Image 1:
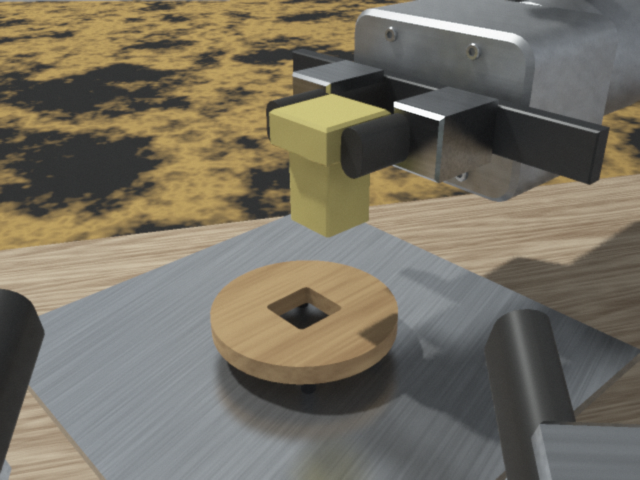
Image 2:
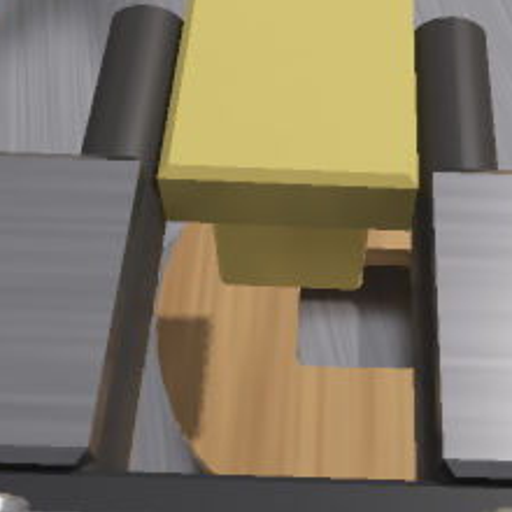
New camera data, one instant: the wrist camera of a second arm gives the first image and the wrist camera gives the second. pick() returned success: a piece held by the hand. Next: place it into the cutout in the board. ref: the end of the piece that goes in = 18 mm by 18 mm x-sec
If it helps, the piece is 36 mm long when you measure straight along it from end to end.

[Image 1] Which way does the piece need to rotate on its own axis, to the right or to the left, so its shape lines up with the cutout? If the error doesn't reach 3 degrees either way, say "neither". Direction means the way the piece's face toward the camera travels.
neither

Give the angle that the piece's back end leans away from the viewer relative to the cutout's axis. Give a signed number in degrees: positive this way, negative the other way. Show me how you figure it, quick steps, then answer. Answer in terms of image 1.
If it were straight, the piece would be seen about 63° from end-on
It's seen about 64° from end-on
Its back end leans 64 - 63 = 1° away from the viewer, so its bottom points toward the viewer
So: 1

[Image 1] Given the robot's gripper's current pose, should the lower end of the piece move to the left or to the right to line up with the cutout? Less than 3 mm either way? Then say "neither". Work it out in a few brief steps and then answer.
Bottom at [329, 219], cutout at [304, 307]
Gap along the axis ≈ 36.8 mm
Pushed straight in, it lands at [330, 315]
Its miss has a component of 26.3 px to the right
Scale that way ≈ 2.9 px/mm
Offset = 26.3 / 2.9 = 9.1 mm
So: left

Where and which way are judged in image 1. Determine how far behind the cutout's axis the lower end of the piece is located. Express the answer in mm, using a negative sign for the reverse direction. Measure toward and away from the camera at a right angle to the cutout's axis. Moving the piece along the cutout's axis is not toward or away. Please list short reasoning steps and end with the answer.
Image 1: bottom at [329, 219], cutout at [304, 307]
Image 2: bottom at [294, 220], cutout at [358, 305]
Let g be the gap along the axis, d the offset away from image 1's camera, and s the offset to the right in image 1
s ≈ 9.1 mm
In image 1 it looks 27.4 mm out along the axis: 0.83 g + 0.56 d - 0.01 s = 27.4
In image 2 it looks -9.6 mm across the axis (right is positive): 0.81 d - 0.58 s = -9.6
Solving: g = 36.7 mm, d = -5.3 mm
So: -5.3

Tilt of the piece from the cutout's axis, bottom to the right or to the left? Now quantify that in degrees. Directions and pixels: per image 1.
0 degrees
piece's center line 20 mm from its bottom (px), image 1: [329, 160]
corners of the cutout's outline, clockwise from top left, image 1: [264, 306], [306, 286], [343, 308], [301, 330]
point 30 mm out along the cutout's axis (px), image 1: [301, 231]
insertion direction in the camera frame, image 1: [0.02, 0.88, 0.48]
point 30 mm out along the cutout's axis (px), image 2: [367, 222]
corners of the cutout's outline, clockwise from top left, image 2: [300, 246], [415, 249], [420, 368], [295, 366]
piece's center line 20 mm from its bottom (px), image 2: [295, 144]
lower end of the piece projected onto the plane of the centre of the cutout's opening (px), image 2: [296, 323]

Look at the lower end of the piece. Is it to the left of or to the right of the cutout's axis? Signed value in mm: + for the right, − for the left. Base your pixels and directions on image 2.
-9.9
